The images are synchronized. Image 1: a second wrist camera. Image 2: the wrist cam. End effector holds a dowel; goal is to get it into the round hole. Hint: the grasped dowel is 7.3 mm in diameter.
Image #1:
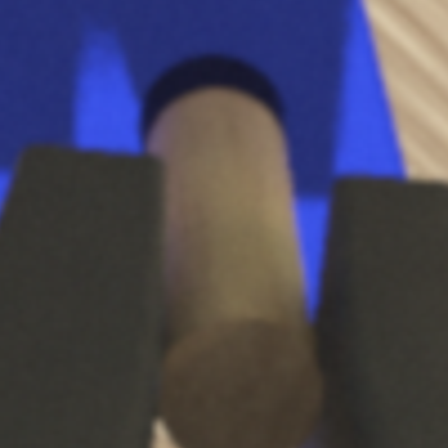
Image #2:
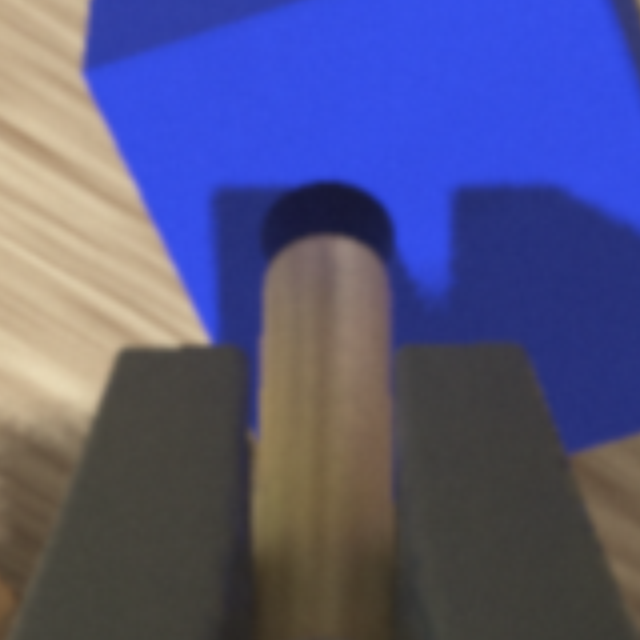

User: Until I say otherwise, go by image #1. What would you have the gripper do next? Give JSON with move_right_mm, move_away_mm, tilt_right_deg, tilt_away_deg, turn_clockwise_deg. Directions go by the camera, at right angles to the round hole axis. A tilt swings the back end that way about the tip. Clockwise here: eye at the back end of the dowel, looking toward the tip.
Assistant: {"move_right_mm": -0.1, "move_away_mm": 0.0, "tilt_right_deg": -1, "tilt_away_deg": 0, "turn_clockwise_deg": 0}
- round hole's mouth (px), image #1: (212, 126)
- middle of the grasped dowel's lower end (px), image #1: (216, 156)
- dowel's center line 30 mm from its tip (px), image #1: (234, 349)
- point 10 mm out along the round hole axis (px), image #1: (215, 181)
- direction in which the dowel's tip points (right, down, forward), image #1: [-0.05, -0.33, 0.94]
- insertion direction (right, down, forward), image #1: [-0.04, -0.34, 0.94]
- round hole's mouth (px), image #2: (328, 237)
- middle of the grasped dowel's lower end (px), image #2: (326, 288)
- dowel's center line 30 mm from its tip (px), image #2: (323, 615)
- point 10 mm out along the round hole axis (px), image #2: (329, 332)
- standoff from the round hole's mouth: 5.5 mm
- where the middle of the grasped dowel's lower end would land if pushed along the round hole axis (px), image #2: (326, 237)
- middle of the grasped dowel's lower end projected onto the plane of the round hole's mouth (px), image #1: (214, 127)

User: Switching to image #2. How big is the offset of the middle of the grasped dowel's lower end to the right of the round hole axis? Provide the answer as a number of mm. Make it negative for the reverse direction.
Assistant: -0.1

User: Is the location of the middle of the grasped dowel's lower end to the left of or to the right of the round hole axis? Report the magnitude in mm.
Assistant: left, 0.1 mm
